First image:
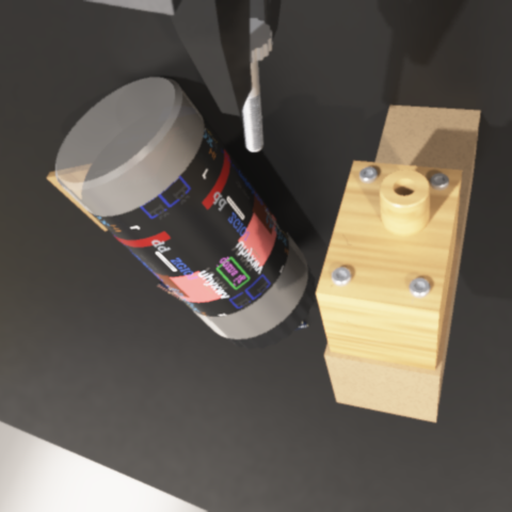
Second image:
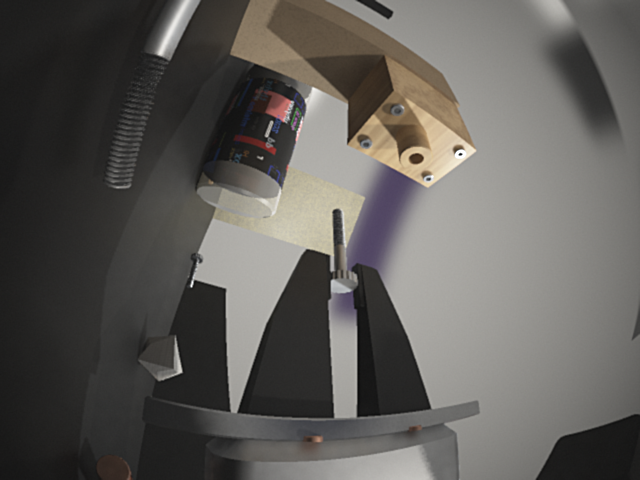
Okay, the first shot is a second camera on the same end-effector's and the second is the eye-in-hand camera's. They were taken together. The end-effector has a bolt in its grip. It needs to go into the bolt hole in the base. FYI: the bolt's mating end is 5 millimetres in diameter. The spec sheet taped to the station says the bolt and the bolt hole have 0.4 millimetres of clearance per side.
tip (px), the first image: [254, 145]
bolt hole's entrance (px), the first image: [404, 187]
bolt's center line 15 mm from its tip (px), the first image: [251, 105]
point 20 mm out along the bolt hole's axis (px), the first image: [403, 129]
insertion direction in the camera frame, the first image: [0.17, 0.56, 0.81]
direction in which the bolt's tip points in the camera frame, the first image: [0.02, 0.53, 0.85]
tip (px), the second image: [337, 211]
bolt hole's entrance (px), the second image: [416, 158]
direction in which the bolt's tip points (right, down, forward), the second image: [0.00, -0.80, 0.61]
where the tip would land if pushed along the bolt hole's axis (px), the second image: [337, 207]
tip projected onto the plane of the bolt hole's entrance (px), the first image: [256, 150]
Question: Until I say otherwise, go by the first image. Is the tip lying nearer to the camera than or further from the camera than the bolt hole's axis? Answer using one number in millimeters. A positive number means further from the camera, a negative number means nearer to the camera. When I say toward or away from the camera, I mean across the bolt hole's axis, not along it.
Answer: 22.4
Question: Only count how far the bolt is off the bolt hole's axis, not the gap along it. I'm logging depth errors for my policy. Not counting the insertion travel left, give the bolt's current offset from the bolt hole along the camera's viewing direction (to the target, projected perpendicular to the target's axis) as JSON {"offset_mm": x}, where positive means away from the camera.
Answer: {"offset_mm": 22.4}
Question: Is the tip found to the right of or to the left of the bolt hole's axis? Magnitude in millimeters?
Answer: left, 37.2 mm
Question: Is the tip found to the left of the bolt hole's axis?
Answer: yes
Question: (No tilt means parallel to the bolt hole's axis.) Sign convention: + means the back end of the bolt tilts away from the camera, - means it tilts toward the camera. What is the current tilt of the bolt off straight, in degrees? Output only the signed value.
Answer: -3.5
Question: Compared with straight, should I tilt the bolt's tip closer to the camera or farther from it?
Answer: Closer to the camera.
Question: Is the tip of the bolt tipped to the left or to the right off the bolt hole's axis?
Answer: left
